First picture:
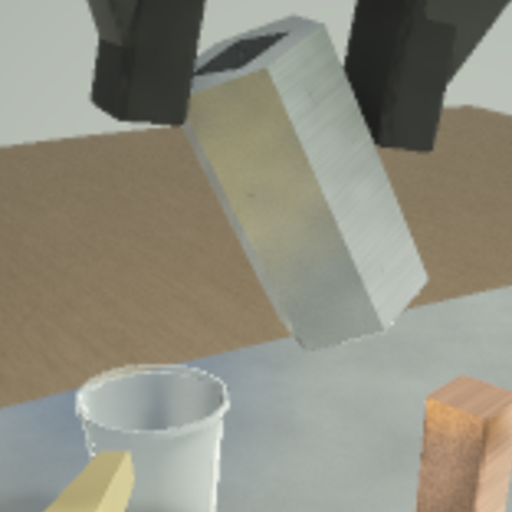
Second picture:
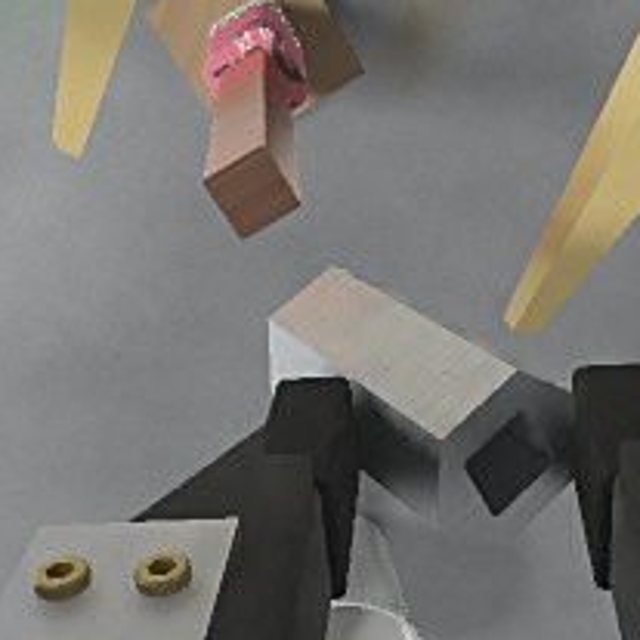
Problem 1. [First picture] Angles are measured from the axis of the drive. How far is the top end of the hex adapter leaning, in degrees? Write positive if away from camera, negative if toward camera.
-15°
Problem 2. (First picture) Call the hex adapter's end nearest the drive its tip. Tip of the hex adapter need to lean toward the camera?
Yes
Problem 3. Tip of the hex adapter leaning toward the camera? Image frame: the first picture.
No
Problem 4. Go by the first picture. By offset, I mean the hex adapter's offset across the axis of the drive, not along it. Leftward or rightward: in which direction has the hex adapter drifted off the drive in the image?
Leftward
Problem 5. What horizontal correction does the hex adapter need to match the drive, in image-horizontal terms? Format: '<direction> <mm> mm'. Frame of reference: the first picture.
right 17.3 mm
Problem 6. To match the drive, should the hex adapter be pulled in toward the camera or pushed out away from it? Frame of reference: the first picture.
Pulled in
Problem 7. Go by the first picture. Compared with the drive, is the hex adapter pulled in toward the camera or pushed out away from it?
Pushed out
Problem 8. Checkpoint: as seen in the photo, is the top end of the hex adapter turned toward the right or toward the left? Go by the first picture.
left
